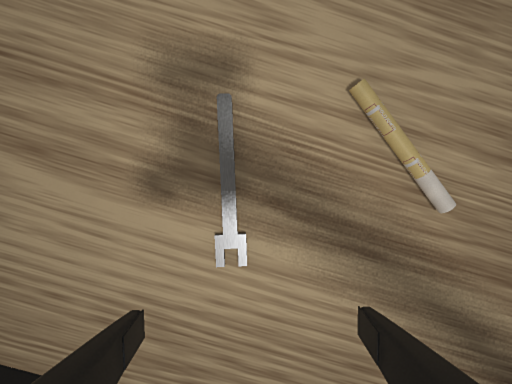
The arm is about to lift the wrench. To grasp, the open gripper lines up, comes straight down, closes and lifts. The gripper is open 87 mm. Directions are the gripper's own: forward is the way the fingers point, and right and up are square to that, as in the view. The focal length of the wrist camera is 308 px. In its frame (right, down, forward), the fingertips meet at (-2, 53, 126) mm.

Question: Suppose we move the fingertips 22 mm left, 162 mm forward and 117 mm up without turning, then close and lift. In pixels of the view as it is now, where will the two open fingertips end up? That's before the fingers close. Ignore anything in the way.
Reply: (176, 104) and (273, 103)

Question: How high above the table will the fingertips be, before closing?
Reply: 3 mm

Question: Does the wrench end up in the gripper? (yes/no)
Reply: yes

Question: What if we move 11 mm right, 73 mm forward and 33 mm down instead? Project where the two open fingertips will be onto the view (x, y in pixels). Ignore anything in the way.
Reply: (202, 313) and (334, 311)

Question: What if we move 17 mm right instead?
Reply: (185, 322) and (397, 319)
